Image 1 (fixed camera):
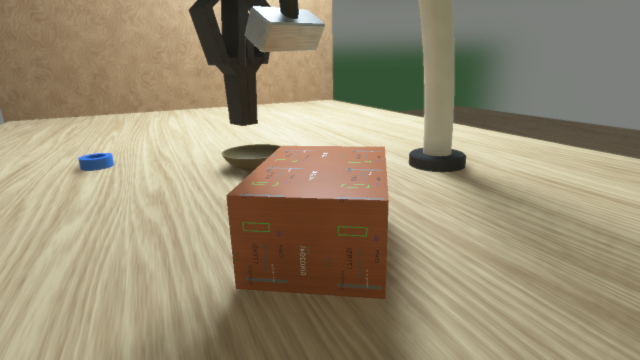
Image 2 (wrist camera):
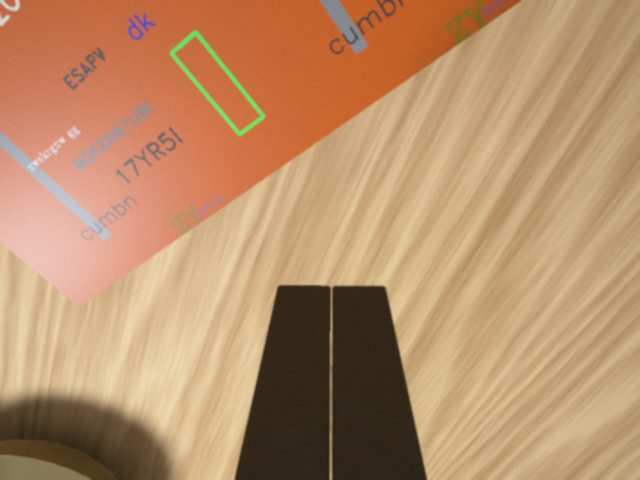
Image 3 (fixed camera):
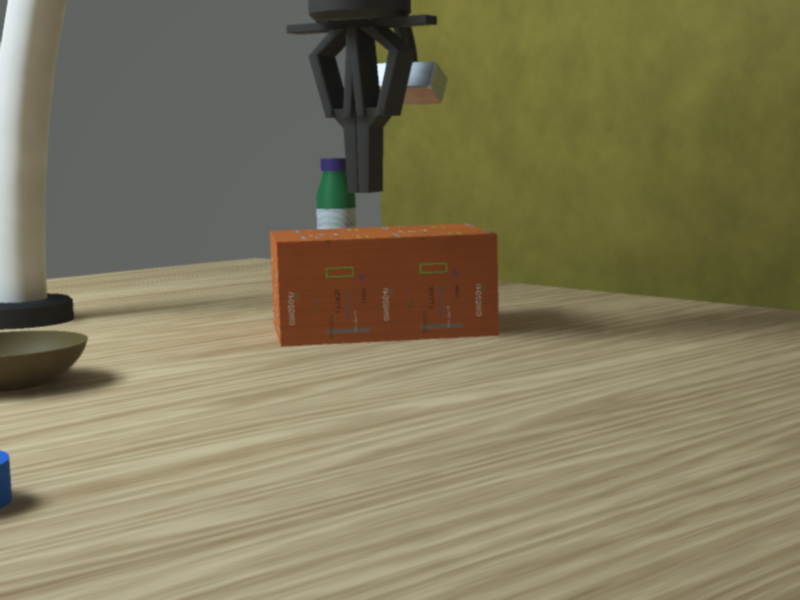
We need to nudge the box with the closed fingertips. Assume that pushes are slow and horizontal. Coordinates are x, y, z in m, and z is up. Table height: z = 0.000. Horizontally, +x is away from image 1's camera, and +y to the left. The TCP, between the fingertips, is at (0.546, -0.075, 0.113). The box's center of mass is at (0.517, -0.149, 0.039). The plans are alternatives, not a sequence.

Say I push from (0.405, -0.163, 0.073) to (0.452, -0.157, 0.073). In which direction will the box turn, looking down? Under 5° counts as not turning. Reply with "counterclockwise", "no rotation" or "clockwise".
no rotation

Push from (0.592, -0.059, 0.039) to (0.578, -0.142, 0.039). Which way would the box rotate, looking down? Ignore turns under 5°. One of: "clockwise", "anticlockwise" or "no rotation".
clockwise

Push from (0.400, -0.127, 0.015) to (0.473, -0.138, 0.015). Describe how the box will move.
It slides along with almost no turn.
